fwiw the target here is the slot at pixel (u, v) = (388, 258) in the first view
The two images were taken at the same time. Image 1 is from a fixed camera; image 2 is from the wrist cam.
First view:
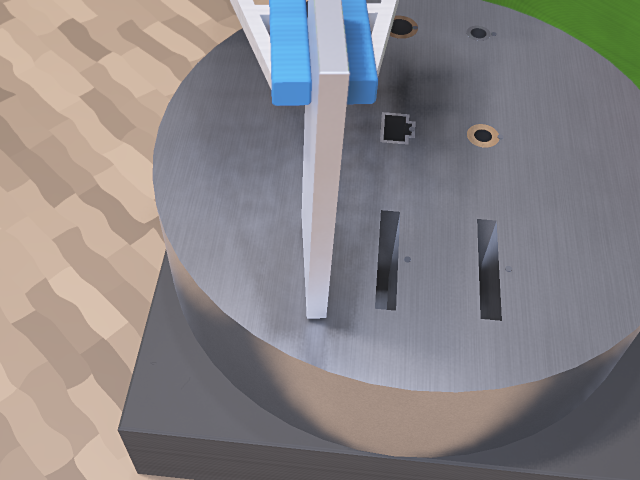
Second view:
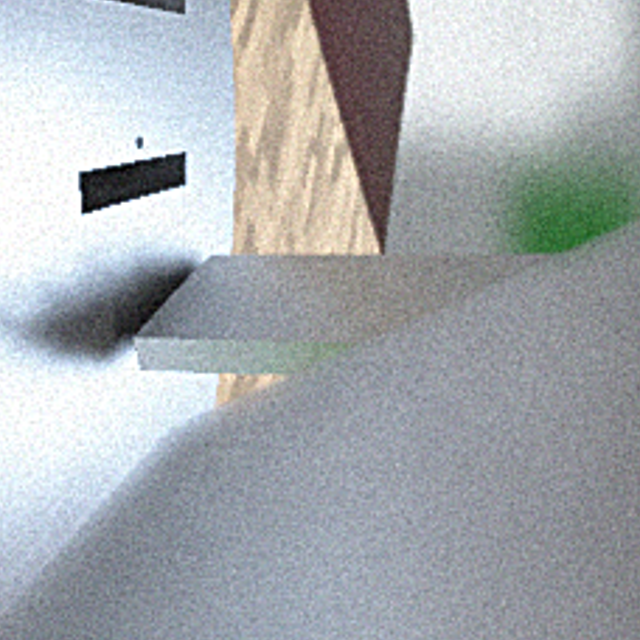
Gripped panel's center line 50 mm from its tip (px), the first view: (319, 155)
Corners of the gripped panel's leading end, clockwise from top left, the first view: (301, 215), (319, 214), (326, 318), (306, 318)
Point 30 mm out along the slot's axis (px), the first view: (399, 194)
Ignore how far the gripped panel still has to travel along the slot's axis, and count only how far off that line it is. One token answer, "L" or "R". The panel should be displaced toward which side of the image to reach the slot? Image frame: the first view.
R
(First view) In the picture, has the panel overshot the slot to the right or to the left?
It has overshot to the left.
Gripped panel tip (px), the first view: (313, 264)
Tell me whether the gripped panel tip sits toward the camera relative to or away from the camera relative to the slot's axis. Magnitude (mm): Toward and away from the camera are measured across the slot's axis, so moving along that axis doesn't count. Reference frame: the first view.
Toward, 6.9 mm
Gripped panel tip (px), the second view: (176, 306)
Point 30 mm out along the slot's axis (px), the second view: (318, 179)
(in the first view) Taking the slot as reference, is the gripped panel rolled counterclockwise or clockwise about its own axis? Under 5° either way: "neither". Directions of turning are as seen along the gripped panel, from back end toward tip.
Counterclockwise
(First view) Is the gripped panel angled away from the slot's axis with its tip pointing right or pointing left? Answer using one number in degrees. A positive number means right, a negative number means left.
-0.9
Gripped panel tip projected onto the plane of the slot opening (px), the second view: (165, 305)
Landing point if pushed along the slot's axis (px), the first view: (313, 268)
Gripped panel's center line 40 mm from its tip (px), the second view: (408, 308)
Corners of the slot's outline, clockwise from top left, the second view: (78, 171), (186, 151), (187, 185), (80, 216)
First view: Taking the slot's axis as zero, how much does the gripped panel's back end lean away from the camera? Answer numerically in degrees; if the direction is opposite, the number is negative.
-2.7
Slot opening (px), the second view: (139, 179)
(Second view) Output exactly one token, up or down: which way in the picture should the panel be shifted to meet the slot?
up
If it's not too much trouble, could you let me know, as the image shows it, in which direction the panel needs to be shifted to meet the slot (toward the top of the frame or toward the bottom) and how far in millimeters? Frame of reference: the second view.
Toward the top of the frame, 20.6 mm
